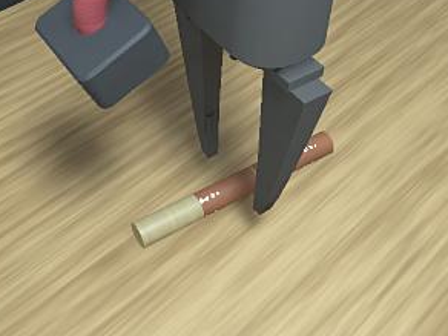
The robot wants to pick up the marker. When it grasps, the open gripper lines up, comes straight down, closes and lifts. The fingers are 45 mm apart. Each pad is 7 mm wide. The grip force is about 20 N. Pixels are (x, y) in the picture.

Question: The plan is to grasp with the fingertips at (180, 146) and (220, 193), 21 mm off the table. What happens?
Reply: The fingers miss it, and close on air.
